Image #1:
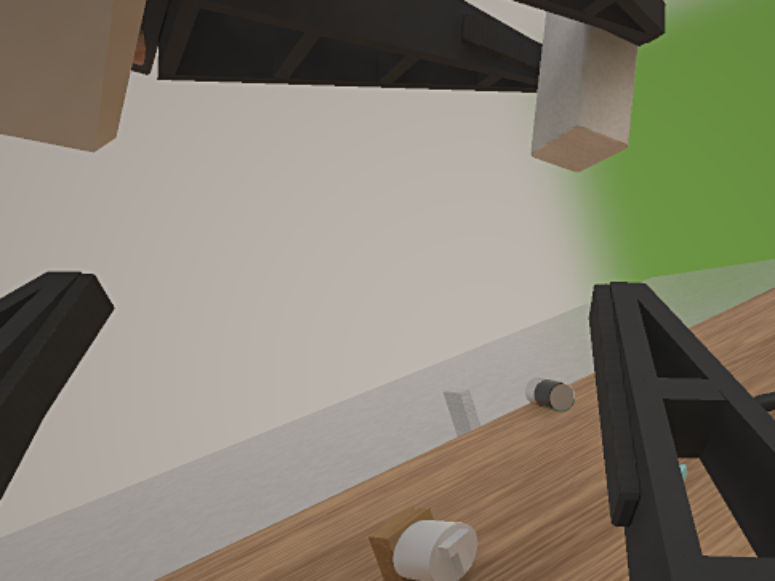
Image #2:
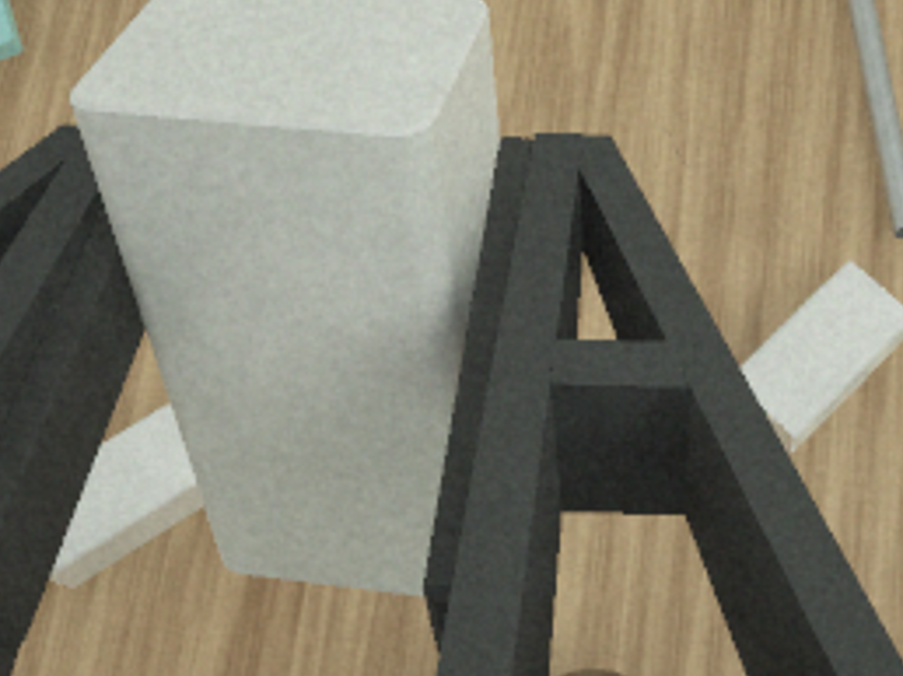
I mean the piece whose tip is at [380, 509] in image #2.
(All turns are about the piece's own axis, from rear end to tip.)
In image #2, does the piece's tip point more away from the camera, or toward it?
Away
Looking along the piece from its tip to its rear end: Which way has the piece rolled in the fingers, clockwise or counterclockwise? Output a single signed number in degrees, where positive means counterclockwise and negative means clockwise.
+7
